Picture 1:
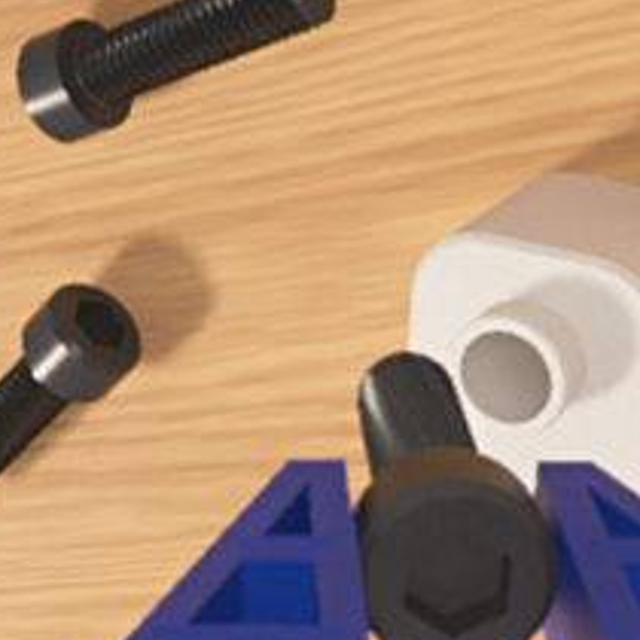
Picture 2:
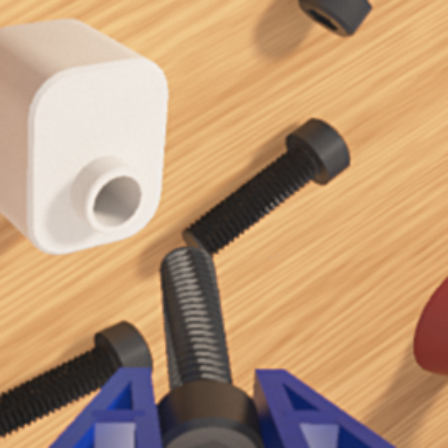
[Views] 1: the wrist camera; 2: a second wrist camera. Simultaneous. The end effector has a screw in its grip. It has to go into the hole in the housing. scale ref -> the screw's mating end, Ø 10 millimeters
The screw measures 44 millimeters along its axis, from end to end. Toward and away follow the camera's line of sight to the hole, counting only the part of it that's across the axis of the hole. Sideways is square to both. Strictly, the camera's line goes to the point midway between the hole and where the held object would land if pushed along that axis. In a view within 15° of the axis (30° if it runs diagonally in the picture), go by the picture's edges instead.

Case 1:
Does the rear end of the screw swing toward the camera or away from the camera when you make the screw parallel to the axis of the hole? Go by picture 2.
away

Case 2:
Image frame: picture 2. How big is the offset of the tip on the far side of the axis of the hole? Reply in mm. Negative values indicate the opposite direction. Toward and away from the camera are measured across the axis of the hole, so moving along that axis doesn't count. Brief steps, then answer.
Picture 2: tip at x=187, y=267, hole at x=117, y=201
Picture 1: tip at x=406, y=397, hole at x=505, y=377
Let g be the gap along the axis, d the offset away from picture 2's camera, and s the offset downward in picture 2
s ≈ 1.3 mm
In picture 2 it looks 16.6 mm out along the axis: 0.66 g + 0.75 d = 16.6
In picture 1 it looks -4.9 mm across the axis (down is positive): -1.0 d + 0.09 s = -4.9
Solving: g = 19.5 mm, d = 5.0 mm
So: +5.0
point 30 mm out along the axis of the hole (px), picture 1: x=380, y=487
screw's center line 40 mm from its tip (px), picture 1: x=450, y=560
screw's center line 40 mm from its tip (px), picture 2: x=207, y=439
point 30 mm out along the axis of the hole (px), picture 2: x=212, y=277
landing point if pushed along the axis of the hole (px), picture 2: x=128, y=219
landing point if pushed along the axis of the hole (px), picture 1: x=484, y=333

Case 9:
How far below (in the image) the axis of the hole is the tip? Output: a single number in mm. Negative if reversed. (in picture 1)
-4.9

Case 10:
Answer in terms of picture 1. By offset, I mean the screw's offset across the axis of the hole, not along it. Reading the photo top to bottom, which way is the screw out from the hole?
Toward the top
